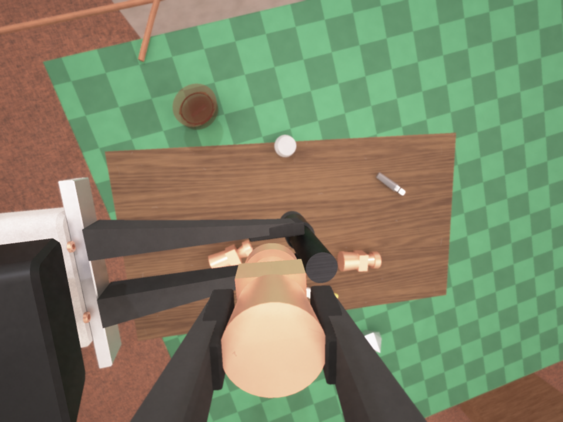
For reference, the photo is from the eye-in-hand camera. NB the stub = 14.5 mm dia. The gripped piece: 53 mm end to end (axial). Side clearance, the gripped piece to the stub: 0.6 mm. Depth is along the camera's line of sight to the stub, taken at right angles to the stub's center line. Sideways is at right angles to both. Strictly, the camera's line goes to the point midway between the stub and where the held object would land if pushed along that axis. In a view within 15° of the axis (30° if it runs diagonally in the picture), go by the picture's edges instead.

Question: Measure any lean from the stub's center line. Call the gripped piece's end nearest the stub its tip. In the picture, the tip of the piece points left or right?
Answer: right
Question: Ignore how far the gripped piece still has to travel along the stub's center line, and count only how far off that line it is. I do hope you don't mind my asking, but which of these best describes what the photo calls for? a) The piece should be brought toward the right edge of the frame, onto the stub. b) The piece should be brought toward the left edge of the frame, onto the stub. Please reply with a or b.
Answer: a
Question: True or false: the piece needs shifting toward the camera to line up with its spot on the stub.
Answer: False
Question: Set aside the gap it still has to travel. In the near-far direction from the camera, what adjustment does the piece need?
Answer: Move it farther from the camera.
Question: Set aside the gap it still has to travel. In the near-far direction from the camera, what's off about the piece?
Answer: It's too near the camera.
